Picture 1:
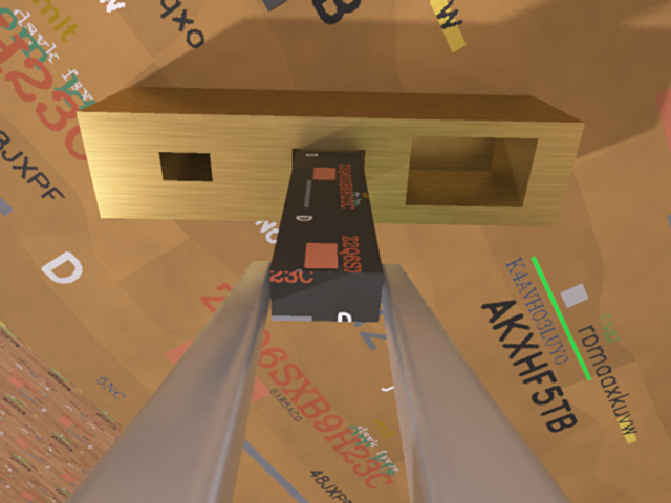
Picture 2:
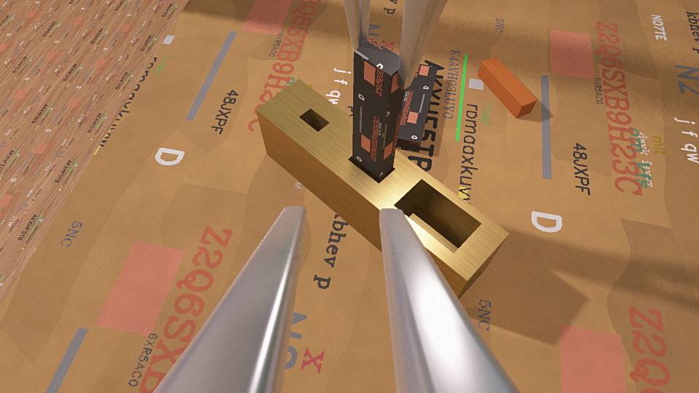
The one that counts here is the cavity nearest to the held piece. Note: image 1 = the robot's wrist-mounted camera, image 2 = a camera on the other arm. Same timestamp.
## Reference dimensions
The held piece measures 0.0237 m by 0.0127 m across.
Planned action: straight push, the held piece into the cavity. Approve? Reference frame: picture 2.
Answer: Yes. It's lined up and straight, so push it straight in.
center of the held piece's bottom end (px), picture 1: [328, 168]
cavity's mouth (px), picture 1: [328, 170]
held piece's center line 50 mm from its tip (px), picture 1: [327, 226]
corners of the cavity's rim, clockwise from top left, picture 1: [291, 148], [365, 149], [363, 190], [292, 189]
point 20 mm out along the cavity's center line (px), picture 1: [327, 189]
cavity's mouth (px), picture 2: [371, 164]
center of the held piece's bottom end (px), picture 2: [372, 162]
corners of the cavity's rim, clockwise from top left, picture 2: [347, 159], [364, 145], [395, 168], [378, 183]
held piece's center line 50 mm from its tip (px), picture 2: [376, 107]
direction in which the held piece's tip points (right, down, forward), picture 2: [0.00, 0.52, 0.86]
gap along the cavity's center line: 1 mm
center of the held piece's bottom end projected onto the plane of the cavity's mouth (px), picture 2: [372, 163]
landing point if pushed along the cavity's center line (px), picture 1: [328, 167]
